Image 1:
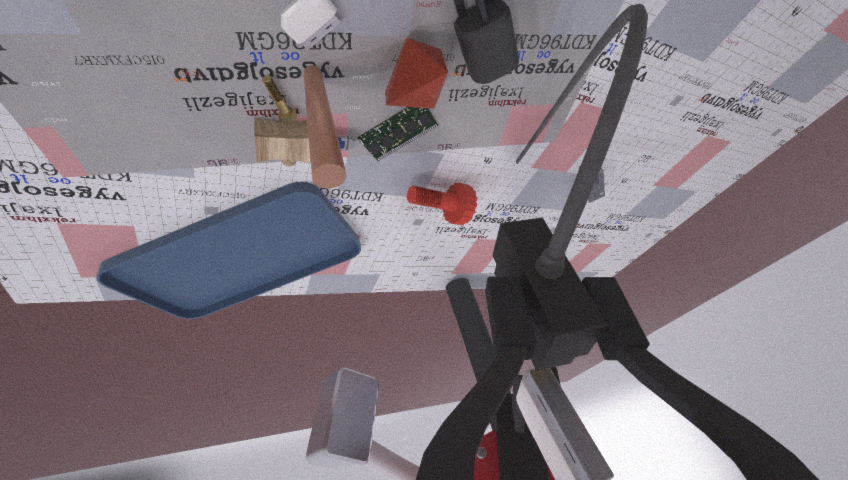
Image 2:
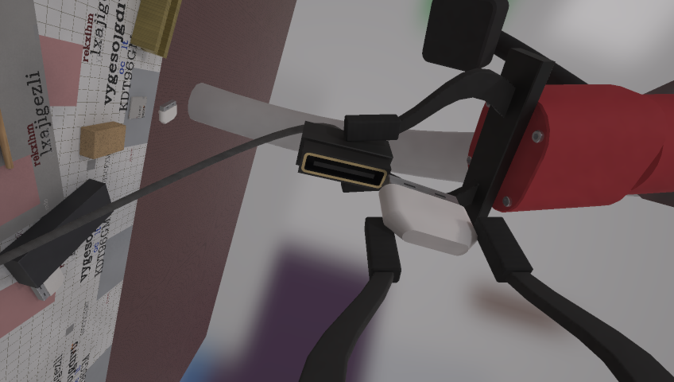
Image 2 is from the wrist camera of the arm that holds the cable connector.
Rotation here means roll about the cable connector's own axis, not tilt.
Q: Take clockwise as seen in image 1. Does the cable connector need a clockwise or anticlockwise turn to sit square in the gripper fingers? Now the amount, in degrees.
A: Clockwise, 21 deg

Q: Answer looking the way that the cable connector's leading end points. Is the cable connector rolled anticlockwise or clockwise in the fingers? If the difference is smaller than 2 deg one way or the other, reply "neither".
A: Clockwise

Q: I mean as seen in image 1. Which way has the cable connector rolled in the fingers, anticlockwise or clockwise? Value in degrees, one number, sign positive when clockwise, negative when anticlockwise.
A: -21
